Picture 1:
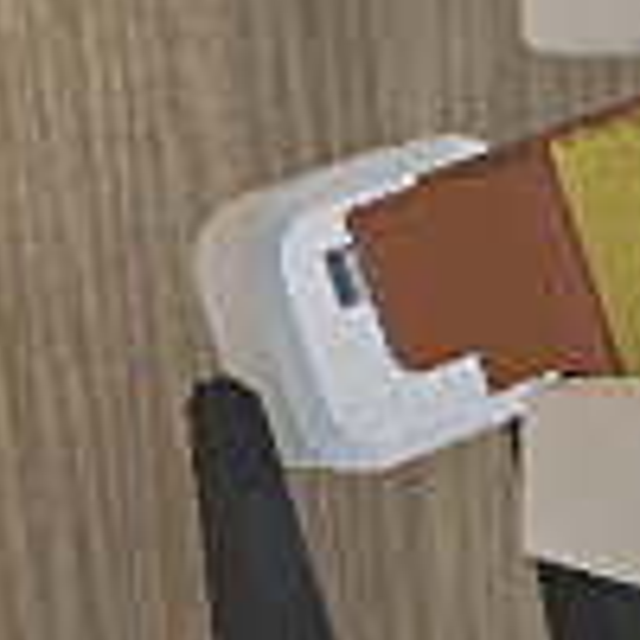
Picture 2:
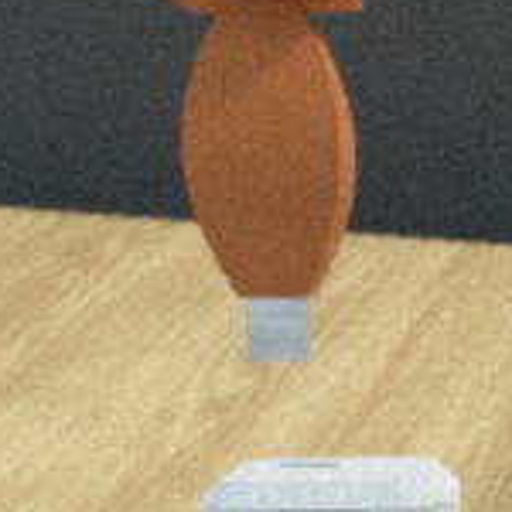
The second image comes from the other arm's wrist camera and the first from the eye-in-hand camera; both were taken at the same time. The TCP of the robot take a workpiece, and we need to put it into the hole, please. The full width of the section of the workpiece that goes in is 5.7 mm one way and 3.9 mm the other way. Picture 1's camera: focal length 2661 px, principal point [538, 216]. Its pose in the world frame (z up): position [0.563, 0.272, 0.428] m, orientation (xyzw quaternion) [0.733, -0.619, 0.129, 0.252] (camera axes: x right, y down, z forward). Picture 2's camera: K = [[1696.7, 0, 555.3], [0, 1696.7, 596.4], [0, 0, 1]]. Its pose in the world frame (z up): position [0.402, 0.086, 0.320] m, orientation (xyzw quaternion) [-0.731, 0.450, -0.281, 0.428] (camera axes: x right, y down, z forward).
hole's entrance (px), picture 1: [368, 268]
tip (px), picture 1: [383, 265]
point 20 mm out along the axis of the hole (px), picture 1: [464, 256]
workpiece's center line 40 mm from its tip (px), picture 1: [615, 236]
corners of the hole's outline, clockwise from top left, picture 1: [321, 253], [395, 226], [413, 282], [340, 309]
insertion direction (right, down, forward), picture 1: [-0.40, 0.06, 0.92]
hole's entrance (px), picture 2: [307, 465]
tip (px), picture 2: [280, 360]
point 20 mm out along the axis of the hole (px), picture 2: [299, 260]
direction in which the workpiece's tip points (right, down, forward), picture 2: [0.01, 0.98, 0.20]
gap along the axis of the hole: 10.3 mm
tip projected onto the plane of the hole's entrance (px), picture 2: [284, 464]
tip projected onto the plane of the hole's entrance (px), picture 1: [337, 271]
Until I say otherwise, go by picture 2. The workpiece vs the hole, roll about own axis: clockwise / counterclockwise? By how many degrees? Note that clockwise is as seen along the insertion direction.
0 degrees
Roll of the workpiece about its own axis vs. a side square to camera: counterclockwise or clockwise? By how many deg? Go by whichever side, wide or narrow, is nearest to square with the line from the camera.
Unclear from this view: probably between 29 degrees clockwise and 2 degrees clockwise. I'd look again from closer, or from another side.
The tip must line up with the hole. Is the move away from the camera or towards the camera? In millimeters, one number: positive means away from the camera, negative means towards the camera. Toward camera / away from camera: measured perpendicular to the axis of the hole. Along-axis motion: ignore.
-0.9
